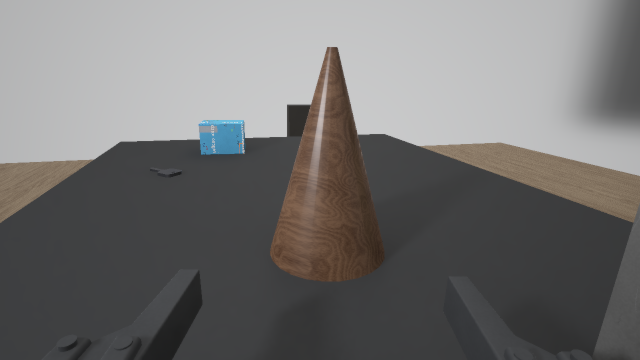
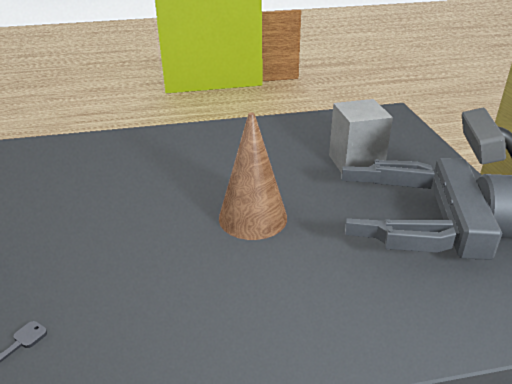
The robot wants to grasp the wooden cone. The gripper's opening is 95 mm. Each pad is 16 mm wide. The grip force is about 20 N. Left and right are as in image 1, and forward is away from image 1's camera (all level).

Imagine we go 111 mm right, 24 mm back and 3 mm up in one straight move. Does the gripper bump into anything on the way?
Yes.
